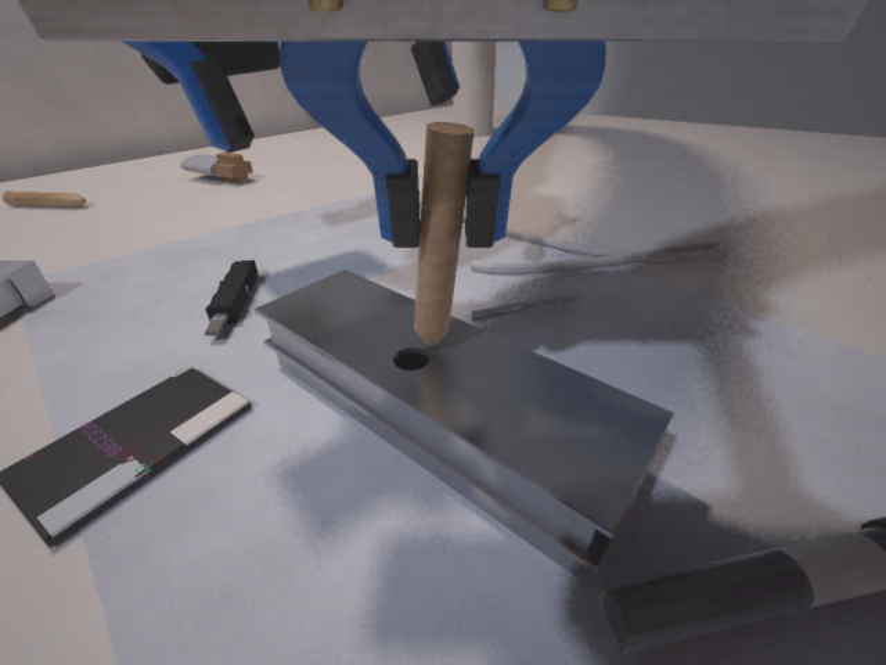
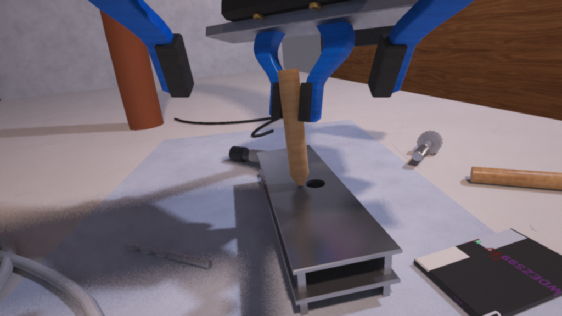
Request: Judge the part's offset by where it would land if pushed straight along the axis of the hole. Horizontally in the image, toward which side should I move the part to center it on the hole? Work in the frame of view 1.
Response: The left.

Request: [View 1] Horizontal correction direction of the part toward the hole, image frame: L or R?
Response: L

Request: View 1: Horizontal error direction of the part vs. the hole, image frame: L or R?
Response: R

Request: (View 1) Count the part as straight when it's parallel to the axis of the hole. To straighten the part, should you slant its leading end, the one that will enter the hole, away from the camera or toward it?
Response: toward

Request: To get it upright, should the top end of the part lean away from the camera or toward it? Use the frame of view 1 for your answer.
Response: away

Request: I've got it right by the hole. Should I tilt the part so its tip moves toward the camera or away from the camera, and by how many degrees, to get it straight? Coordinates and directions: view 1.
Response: Tip toward the camera, 4°

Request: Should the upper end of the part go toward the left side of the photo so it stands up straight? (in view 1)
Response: Yes

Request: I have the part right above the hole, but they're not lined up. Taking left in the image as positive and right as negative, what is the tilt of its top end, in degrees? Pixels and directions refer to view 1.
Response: -5°

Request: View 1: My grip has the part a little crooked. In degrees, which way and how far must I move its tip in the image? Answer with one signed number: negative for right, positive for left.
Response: -5°

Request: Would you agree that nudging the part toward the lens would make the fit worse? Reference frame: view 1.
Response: No

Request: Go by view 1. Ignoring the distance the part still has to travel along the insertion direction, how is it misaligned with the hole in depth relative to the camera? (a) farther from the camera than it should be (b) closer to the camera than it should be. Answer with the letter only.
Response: a

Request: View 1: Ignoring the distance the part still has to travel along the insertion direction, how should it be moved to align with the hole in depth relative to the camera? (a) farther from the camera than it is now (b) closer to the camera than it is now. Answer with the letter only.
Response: b
